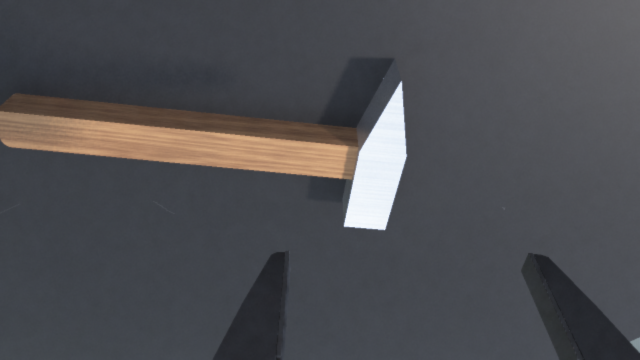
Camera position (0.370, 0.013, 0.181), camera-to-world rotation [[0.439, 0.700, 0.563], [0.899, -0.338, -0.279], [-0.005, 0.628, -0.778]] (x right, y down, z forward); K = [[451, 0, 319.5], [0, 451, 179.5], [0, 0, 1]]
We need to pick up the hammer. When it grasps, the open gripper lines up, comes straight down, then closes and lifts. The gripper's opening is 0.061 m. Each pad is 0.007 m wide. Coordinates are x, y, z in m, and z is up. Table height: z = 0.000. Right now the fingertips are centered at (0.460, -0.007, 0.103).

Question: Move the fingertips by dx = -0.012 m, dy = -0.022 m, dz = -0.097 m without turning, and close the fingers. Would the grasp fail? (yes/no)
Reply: yes

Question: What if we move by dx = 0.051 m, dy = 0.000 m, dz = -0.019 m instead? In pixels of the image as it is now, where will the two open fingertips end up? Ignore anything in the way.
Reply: (361, 305) and (532, 307)

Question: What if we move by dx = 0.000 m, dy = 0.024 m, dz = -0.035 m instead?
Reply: (366, 149) and (565, 151)

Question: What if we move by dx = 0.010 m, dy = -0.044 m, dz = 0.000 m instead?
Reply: (177, 321) and (381, 323)
